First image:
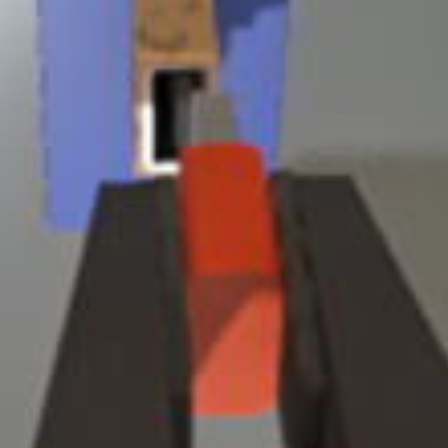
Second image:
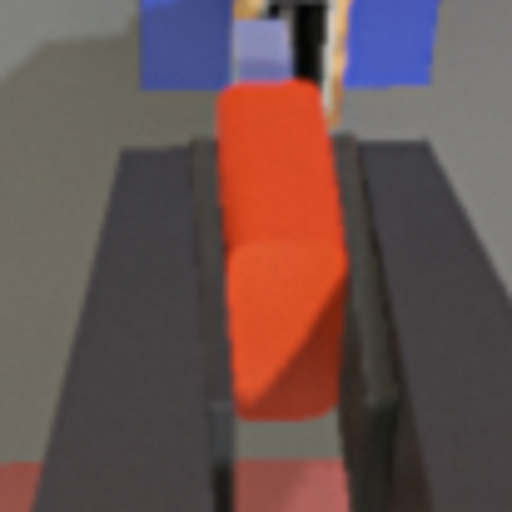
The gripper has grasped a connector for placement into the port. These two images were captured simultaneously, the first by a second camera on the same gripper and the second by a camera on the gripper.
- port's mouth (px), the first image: (175, 118)
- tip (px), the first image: (210, 136)
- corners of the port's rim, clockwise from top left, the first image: (151, 69), (202, 68), (198, 164), (150, 165)
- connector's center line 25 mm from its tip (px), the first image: (228, 307)
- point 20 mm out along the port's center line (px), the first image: (185, 247)
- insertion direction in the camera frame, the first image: [0.00, -0.66, 0.75]
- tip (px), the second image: (257, 76)
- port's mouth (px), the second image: (295, 59)
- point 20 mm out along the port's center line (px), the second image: (316, 218)
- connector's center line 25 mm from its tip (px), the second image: (279, 286)
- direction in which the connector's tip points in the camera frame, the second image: [0.00, -0.66, 0.75]
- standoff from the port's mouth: 3 mm
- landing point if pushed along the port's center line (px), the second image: (255, 56)
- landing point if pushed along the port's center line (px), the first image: (208, 120)
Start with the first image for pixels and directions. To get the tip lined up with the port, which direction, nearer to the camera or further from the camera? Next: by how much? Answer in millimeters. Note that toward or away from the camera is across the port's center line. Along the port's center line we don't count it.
nearer, 1 mm
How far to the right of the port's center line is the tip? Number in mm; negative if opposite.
3
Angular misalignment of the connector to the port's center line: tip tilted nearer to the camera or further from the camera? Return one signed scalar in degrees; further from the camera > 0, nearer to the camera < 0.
0.0
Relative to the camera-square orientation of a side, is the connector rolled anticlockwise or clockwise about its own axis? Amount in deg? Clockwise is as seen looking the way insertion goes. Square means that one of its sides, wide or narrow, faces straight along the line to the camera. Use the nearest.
clockwise, 5.8°
